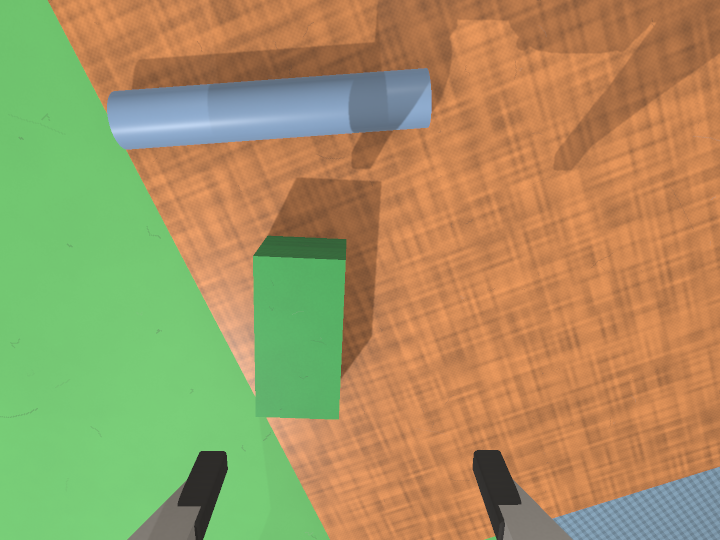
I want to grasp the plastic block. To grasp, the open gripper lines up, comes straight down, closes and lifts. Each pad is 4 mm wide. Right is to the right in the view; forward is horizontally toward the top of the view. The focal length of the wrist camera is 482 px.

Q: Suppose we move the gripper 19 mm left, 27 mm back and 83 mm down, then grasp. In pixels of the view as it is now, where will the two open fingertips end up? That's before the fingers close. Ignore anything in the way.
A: (234, 390) and (387, 389)

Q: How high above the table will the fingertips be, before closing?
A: 17 mm

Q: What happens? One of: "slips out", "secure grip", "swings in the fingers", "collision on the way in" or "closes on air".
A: secure grip

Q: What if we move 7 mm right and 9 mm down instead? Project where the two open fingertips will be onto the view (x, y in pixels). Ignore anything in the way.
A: (258, 440) and (489, 439)

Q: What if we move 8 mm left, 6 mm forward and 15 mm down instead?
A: (212, 413) and (438, 413)

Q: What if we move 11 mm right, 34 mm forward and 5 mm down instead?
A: (258, 349) and (513, 349)

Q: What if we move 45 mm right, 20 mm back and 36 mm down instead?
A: (374, 439) and (563, 438)

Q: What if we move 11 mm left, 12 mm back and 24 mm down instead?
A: (215, 441) and (422, 441)

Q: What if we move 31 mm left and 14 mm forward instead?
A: (116, 421) and (370, 420)
